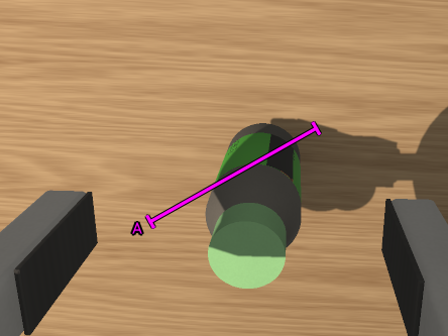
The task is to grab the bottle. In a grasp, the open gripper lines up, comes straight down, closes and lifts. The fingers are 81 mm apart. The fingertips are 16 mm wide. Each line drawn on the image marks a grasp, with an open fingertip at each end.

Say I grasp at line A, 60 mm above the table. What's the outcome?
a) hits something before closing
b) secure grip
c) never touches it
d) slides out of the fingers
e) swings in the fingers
d
